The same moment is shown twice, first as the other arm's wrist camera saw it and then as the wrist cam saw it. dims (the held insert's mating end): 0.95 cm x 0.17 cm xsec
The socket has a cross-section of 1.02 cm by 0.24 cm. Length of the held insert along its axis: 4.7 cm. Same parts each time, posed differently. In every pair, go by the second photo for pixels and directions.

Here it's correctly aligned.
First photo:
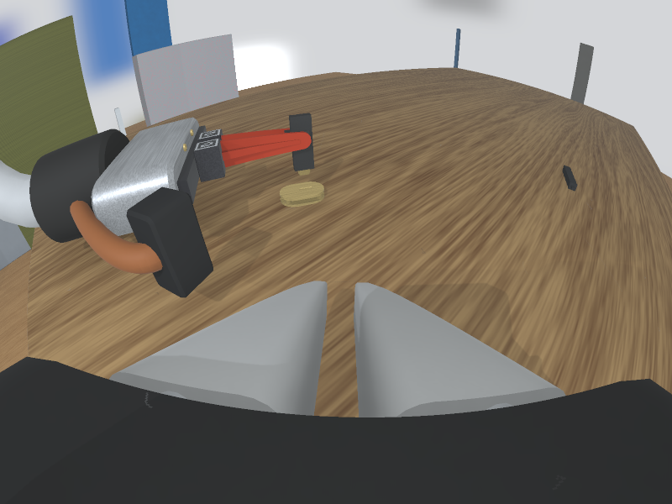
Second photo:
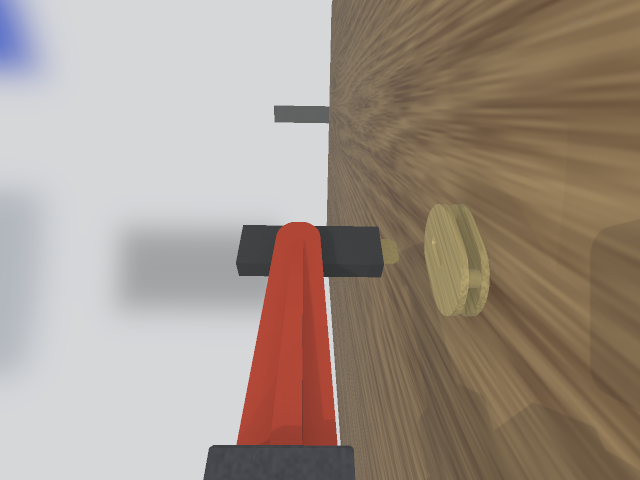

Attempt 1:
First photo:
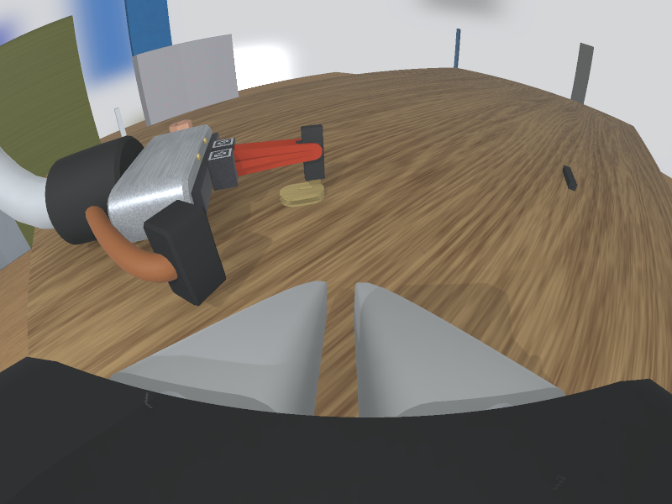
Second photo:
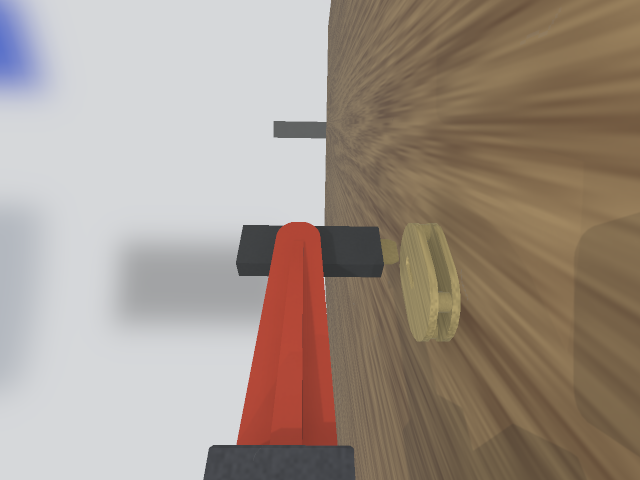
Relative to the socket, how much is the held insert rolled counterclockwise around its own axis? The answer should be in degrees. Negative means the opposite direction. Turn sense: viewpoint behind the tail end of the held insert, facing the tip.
-2.2

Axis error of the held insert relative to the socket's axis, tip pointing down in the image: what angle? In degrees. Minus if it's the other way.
0.0

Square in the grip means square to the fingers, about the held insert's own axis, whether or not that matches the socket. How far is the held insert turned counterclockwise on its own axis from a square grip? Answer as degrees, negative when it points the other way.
0.0
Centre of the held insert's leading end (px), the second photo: [397, 251]
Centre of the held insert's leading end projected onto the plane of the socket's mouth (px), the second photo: [405, 251]
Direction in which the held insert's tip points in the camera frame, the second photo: [1.00, 0.01, 0.01]
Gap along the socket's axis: 2.6 mm
